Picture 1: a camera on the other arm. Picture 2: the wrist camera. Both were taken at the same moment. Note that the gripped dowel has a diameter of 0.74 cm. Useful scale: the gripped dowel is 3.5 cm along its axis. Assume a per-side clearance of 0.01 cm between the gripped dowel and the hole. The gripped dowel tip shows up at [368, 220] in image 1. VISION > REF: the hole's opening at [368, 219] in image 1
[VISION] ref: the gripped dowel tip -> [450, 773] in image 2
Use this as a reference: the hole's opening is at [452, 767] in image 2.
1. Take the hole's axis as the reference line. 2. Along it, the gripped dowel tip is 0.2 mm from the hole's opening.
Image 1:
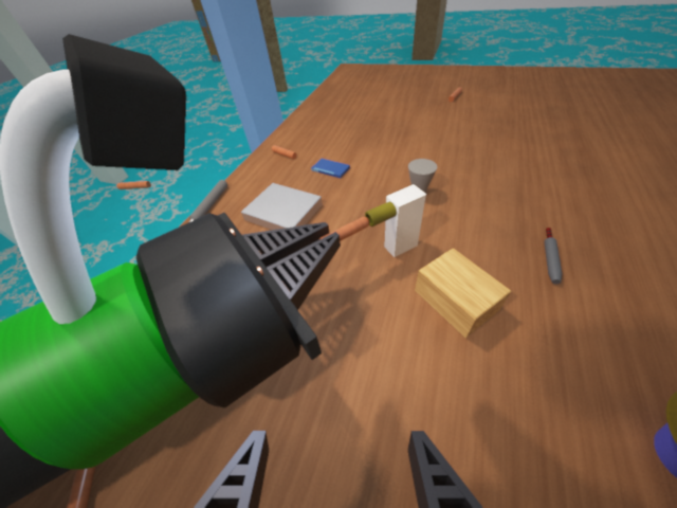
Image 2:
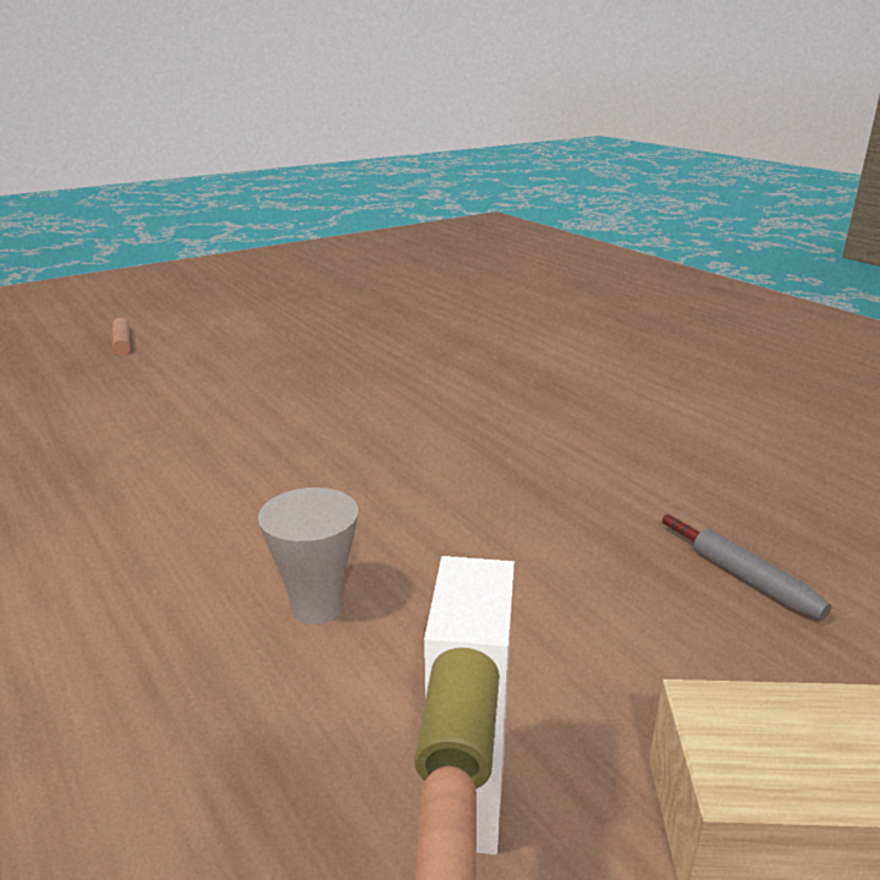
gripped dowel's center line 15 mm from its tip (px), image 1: [349, 229]
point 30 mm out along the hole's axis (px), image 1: [328, 237]
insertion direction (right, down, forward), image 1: [0.87, -0.41, 0.26]
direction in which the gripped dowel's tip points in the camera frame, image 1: [0.83, -0.44, 0.33]
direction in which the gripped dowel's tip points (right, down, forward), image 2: [0.05, -0.44, 0.90]
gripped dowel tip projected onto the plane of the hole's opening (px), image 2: [450, 772]
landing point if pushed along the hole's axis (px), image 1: [368, 220]
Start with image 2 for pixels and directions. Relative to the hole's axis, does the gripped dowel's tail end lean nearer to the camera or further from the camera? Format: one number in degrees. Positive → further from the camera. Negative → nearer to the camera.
-1.9
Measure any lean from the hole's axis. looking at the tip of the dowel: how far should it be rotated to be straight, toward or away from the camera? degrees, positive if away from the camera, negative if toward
-1.9°
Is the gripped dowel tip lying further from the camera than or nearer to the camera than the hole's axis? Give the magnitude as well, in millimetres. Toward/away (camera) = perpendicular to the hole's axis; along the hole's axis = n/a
1.0 mm further
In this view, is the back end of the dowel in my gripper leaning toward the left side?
No
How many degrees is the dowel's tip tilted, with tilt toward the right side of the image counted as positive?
-4.3°
